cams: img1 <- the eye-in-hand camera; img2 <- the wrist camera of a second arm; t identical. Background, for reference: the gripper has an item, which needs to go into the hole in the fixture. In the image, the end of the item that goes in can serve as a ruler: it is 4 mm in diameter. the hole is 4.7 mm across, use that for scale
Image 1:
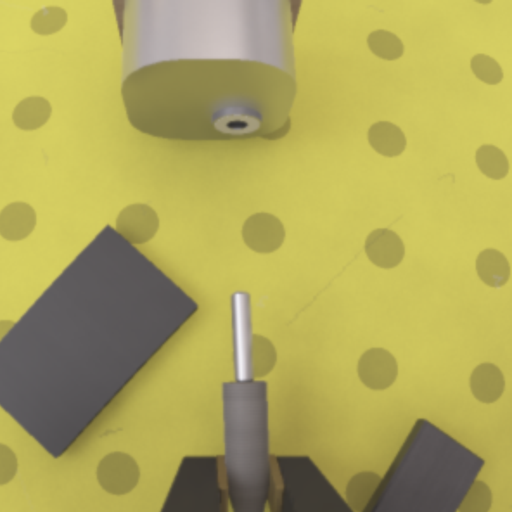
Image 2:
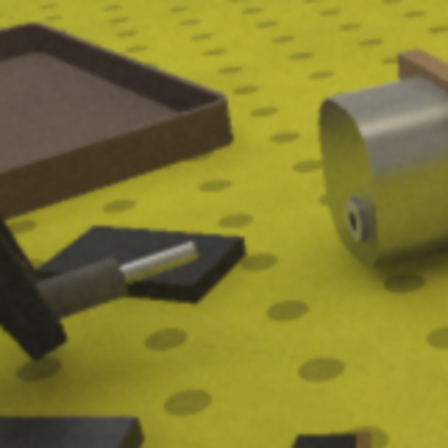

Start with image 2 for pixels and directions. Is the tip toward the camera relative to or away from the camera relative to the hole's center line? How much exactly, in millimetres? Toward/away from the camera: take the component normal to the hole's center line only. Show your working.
Image 2: tip at (196, 250), hole at (352, 220)
Image 1: tip at (240, 292), hole at (237, 124)
Let g be the gap along the axis, d the offset away from image 2's camera, and s the offset downward in image 2
s ≈ -2.5 mm
In image 2 it looks 35.8 mm out along the axis: 0.95 g + 0.31 d = 35.8
In image 1 it looks 0.0 mm across the axis (right is positive): -0.94 d + 0.34 s = 0.0
Solving: g = 38.0 mm, d = -0.9 mm
Final answer: Toward, 0.9 mm
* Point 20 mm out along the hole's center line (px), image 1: (239, 210)
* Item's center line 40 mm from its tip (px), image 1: (248, 489)
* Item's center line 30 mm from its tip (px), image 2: (68, 294)
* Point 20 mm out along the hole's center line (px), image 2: (272, 241)
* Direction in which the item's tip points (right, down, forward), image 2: [0.90, -0.37, 0.22]
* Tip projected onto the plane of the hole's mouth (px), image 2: (351, 209)
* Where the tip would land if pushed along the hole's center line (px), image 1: (236, 119)
